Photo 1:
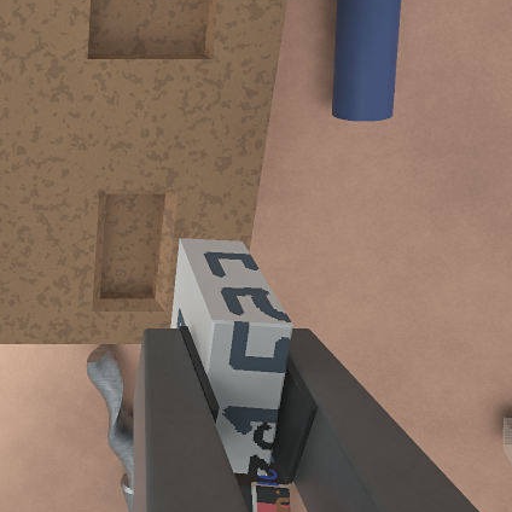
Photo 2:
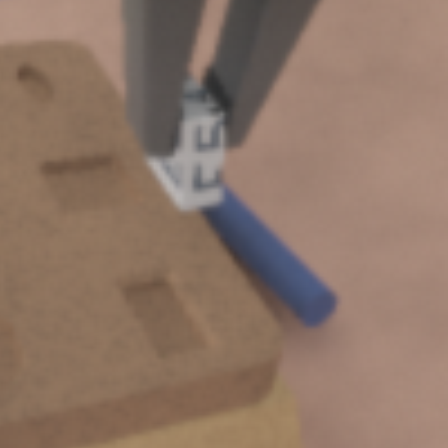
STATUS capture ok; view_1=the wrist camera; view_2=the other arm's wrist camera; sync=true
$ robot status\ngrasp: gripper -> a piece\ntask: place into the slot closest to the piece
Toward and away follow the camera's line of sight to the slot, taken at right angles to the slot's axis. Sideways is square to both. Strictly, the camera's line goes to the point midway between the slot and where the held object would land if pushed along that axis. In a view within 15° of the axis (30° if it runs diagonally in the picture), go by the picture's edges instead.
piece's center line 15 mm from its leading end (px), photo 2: (182, 126)
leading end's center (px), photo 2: (181, 179)
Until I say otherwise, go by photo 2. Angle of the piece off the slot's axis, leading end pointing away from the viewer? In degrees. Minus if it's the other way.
2
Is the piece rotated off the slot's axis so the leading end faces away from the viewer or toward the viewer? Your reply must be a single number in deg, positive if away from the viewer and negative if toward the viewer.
2
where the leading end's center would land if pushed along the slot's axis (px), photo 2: (165, 285)
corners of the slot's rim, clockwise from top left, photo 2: (122, 281), (167, 272), (210, 340), (162, 351)
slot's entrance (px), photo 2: (165, 310)
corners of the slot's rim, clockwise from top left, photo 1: (108, 197), (168, 197), (157, 303), (101, 303)
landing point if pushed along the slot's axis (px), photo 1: (154, 216)
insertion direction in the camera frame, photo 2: [-0.25, 0.81, 0.53]
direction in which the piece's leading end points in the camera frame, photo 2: [-0.13, 0.81, 0.57]
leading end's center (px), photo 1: (203, 302)
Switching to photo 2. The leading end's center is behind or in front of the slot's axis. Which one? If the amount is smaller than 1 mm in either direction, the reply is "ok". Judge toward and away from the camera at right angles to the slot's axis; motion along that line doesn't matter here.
behind
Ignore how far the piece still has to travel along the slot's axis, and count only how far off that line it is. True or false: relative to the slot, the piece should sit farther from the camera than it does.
False
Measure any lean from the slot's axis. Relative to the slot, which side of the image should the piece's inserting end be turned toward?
Left
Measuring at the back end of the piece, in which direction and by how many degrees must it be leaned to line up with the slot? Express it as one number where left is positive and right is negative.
-7°
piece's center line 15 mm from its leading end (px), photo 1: (224, 357)
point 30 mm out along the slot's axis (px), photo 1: (170, 335)
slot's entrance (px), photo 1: (133, 252)
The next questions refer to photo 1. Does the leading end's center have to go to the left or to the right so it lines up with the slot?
left
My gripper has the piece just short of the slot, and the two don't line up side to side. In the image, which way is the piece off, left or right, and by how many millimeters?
Right, 7.4 mm
